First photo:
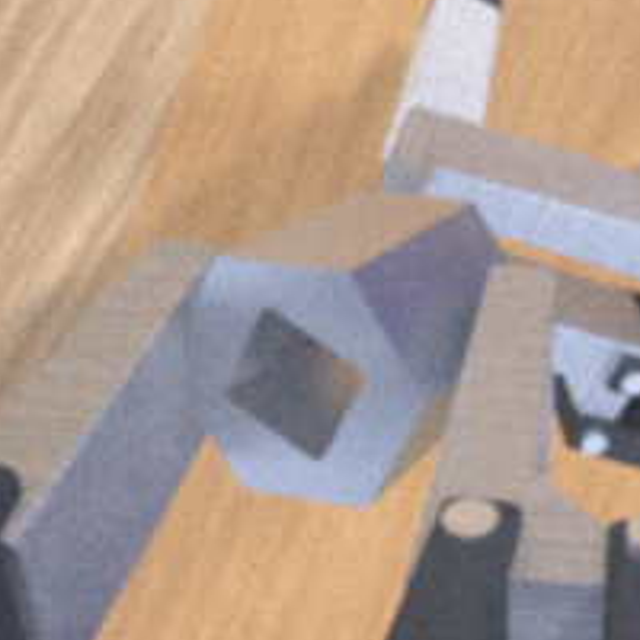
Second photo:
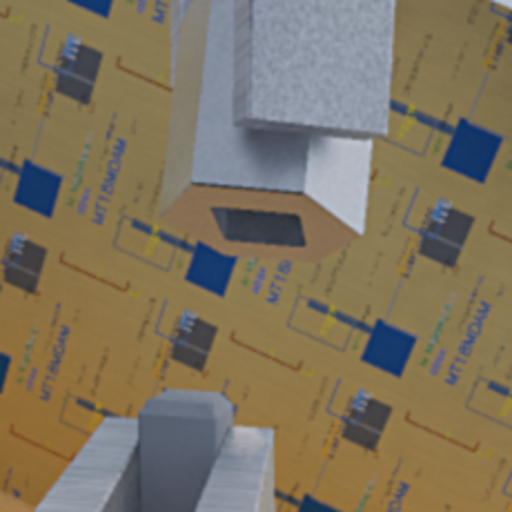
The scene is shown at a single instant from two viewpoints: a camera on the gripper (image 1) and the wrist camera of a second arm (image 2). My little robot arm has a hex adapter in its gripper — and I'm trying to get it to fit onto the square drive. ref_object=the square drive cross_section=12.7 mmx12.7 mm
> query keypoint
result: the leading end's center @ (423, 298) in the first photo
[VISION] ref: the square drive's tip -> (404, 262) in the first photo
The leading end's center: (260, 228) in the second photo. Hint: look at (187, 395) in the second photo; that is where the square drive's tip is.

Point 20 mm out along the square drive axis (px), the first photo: (388, 334)
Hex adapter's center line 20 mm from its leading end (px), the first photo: (345, 350)
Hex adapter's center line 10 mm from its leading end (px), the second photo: (267, 163)
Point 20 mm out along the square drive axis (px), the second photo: (186, 267)
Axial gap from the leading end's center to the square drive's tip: 0.0266 m
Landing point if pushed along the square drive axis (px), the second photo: (256, 402)
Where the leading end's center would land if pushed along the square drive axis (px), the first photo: (441, 204)
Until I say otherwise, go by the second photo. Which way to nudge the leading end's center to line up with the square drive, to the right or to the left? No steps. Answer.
Left
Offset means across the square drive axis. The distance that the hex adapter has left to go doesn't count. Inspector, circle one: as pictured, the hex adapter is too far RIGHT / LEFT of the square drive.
Right
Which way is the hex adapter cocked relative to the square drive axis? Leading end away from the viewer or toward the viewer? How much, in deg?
22.3° toward
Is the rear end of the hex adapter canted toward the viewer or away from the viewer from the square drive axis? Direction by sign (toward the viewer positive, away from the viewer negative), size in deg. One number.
-22.3
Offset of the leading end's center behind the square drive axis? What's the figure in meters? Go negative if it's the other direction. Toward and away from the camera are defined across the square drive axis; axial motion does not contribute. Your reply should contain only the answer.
-0.0030
